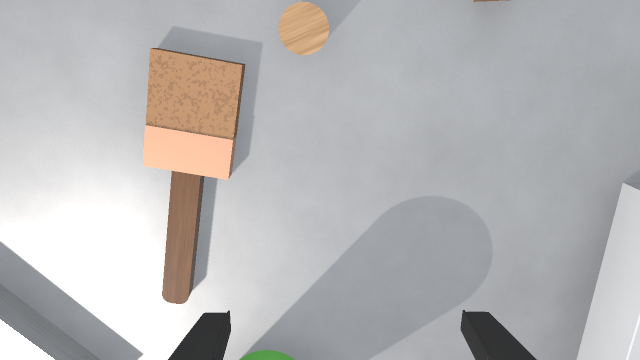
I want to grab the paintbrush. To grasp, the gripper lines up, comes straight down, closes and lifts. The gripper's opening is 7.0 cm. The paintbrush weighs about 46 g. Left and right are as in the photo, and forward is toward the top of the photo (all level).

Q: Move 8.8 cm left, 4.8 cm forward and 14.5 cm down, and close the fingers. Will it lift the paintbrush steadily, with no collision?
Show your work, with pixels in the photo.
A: Open fingertips: (118, 98) and (238, 99)
Their height above the table: 1.7 cm
Way in: clear.
Between the pads: nothing. They close 0.5 cm short of it.
Answer: No

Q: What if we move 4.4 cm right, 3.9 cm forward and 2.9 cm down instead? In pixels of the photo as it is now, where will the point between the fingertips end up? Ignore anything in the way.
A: (471, 169)

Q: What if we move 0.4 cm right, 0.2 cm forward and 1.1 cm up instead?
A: (364, 338)

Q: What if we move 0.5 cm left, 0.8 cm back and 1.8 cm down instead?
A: (326, 307)
